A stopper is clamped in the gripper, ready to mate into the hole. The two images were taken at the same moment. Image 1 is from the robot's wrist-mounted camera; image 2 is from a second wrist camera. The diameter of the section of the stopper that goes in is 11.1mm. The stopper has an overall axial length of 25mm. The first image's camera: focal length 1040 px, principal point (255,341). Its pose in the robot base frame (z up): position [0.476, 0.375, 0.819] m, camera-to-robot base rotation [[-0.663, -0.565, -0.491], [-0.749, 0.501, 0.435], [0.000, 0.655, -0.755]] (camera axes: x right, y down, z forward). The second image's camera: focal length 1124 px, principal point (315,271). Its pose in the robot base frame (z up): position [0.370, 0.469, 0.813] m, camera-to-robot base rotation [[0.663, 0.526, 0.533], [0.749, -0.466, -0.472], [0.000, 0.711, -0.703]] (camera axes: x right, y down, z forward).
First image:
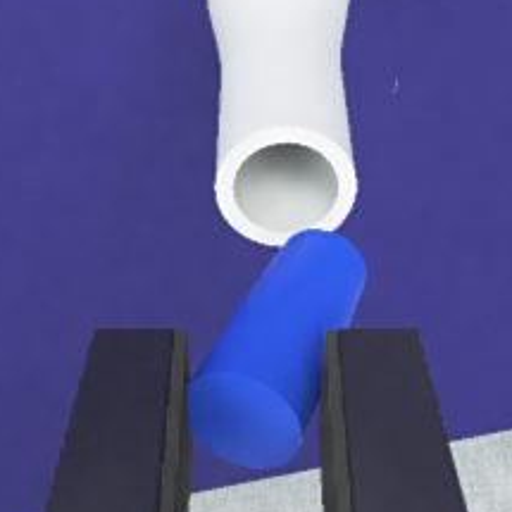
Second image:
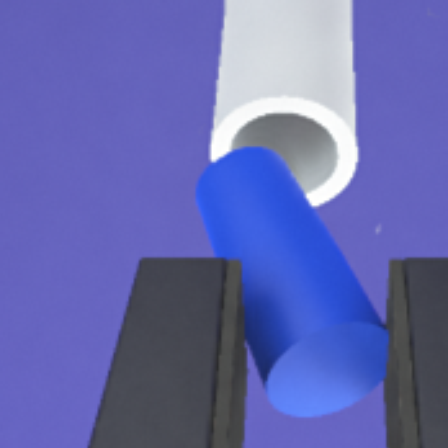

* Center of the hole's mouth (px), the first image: (285,189)
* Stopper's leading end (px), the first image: (322,267)
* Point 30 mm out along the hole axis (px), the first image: (293,368)
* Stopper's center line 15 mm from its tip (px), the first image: (277,352)
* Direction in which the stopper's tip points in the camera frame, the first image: [0.34, -0.61, 0.72]
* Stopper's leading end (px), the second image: (242,185)
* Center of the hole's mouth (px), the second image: (283,156)
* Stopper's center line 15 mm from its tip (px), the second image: (292,288)
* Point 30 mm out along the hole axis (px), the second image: (277,370)
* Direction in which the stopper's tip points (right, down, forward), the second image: [-0.34, -0.67, 0.65]
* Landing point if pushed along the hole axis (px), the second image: (246,127)
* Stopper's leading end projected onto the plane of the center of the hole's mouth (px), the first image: (318,218)
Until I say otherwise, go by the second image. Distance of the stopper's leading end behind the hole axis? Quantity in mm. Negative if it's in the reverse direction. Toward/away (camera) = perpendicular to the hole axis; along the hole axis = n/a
-3.6
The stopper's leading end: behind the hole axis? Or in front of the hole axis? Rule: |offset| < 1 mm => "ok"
In front
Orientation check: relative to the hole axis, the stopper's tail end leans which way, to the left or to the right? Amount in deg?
Right, 20.0°
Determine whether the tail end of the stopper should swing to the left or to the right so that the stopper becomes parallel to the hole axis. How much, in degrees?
Left, 20.0°
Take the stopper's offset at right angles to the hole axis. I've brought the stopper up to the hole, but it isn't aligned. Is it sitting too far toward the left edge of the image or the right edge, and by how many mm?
The left edge, 4.1 mm
